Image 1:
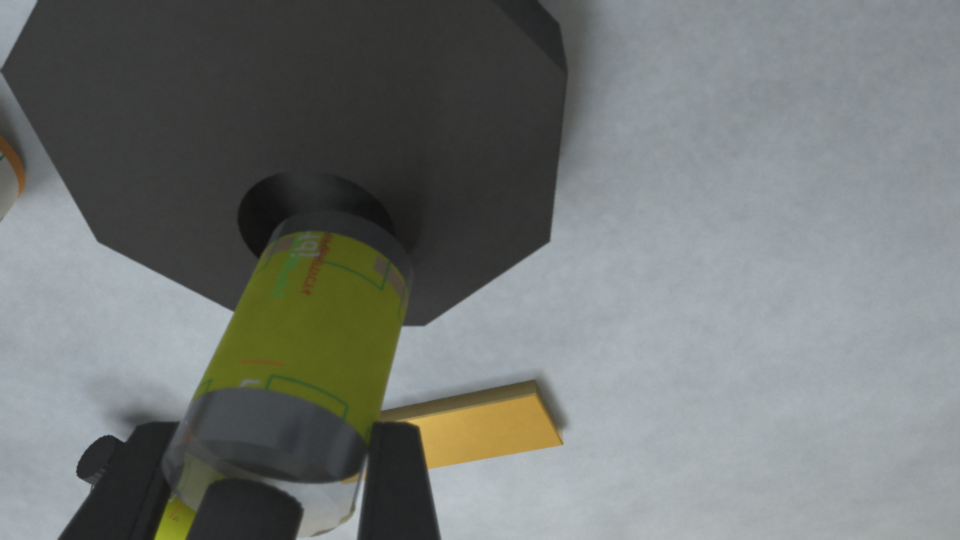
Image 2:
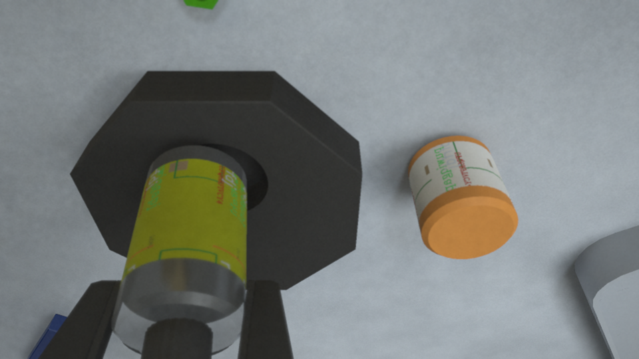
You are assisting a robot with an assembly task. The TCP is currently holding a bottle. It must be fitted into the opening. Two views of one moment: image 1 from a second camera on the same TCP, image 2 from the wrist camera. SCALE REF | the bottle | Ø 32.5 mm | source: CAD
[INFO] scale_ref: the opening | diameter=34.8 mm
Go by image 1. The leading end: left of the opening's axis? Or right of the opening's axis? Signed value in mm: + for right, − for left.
6.9
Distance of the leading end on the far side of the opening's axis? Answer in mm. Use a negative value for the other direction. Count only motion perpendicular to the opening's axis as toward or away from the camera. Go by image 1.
2.8
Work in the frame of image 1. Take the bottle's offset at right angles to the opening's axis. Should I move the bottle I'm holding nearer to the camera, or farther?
I should move it nearer.
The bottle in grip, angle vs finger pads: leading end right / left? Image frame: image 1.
Right
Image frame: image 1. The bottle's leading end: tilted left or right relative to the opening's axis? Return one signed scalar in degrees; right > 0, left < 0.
6
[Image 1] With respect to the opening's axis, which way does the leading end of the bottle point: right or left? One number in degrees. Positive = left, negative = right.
-6
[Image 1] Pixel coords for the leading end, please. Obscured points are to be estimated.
[344, 259]
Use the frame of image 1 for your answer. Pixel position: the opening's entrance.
[317, 232]
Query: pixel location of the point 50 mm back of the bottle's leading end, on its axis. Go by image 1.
[270, 461]
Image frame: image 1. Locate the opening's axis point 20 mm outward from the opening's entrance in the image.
[300, 299]
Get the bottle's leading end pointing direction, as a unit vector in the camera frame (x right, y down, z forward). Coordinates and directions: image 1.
[0.11, -0.71, 0.69]
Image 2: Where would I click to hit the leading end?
[198, 178]
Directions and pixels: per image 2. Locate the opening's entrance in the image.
[219, 181]
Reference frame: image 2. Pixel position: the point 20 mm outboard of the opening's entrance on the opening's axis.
[209, 224]
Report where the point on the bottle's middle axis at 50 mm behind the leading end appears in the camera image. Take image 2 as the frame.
[182, 308]
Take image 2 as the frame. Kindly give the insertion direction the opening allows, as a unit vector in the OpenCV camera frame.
[0.00, -0.68, 0.73]
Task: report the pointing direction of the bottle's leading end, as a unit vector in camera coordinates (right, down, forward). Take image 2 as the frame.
[-0.11, -0.68, 0.72]
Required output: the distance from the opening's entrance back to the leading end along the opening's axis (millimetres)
3.6 mm
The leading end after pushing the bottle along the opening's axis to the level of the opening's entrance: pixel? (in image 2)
[200, 171]
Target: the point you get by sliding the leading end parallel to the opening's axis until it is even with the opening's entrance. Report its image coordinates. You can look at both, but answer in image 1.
[346, 248]
